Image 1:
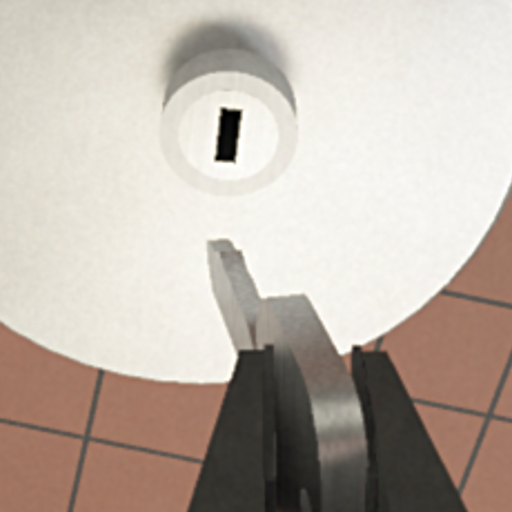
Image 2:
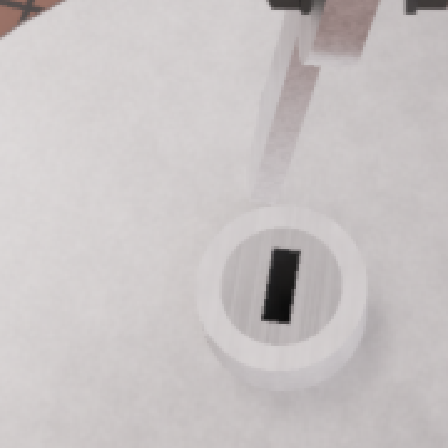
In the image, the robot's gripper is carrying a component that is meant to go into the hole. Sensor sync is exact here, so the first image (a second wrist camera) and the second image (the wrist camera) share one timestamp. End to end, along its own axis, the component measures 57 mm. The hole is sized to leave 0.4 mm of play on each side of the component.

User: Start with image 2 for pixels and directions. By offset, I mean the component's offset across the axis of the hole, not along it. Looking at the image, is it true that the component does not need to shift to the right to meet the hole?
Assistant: No
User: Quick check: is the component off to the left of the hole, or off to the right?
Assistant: It's off to the left.
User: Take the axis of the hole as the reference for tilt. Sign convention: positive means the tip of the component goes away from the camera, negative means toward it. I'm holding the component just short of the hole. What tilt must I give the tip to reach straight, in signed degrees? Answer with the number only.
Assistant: 6
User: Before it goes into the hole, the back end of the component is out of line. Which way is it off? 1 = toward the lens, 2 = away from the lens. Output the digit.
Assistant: 2
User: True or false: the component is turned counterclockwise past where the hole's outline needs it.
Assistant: True
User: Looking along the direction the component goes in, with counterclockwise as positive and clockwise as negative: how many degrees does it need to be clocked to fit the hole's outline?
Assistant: -7°
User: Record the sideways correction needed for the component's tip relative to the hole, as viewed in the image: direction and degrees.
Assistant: Right, 13°
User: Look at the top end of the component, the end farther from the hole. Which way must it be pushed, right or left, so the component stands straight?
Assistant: Left
